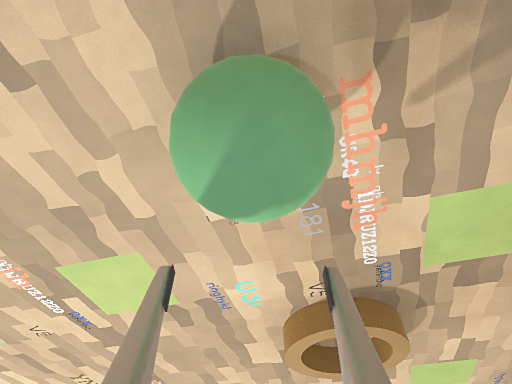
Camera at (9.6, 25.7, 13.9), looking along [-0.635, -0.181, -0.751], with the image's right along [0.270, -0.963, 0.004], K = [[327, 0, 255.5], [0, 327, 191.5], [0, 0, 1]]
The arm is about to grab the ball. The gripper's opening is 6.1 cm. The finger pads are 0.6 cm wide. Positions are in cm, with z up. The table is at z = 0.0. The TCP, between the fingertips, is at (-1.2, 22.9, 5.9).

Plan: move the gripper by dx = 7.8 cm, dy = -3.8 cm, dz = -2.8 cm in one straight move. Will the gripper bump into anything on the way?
Yes

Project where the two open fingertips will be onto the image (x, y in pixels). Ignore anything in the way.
(326, 86) and (502, 89)

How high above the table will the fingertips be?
3.1 cm

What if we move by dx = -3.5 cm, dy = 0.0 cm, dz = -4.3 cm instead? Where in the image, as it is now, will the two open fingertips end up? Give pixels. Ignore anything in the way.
(181, 241) and (287, 242)

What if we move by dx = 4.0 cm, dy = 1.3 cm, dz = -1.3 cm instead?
(157, 166) and (329, 168)
